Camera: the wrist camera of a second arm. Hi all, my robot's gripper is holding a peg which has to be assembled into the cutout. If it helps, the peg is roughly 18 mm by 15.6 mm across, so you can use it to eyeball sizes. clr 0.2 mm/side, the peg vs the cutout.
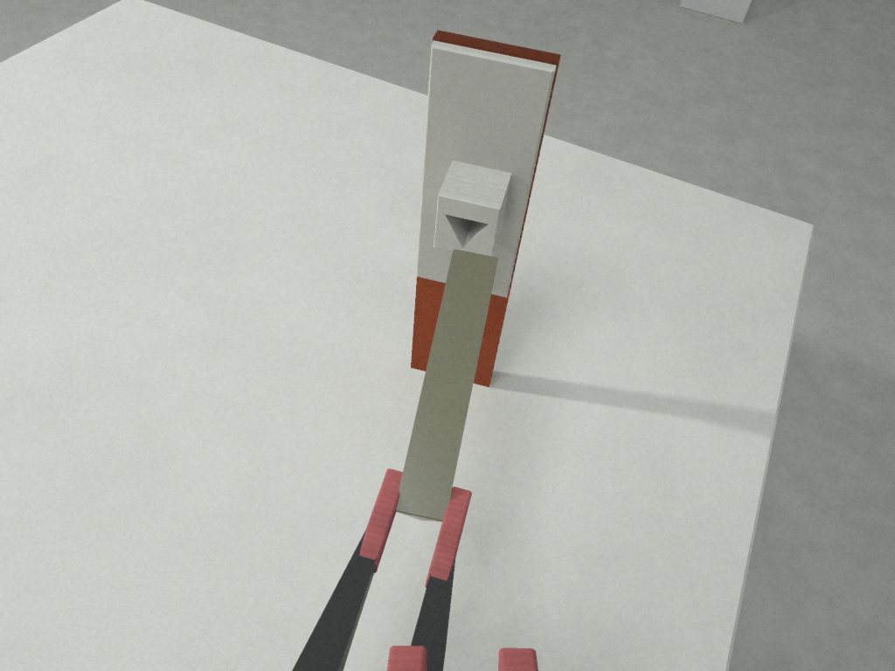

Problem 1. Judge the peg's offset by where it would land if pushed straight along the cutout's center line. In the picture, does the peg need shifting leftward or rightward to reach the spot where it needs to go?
It needs shifting leftward.
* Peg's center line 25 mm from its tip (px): (463, 315)
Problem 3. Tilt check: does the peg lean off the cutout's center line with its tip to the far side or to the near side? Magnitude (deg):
20.7° to the near side
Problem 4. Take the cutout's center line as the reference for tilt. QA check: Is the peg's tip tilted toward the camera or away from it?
The tip is tilted 20.7° toward the camera.
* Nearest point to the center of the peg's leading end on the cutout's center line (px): (454, 258)
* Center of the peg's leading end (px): (475, 258)
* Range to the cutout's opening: 29.7 cm
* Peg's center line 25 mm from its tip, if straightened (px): (460, 302)
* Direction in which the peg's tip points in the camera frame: [0.20, -0.92, 0.33]
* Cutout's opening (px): (465, 229)
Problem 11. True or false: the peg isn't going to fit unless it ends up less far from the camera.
False
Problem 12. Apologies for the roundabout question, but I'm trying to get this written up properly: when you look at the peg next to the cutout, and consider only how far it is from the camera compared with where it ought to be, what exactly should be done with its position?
Move it farther from the camera
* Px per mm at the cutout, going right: 2.4
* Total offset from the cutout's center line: 9 mm
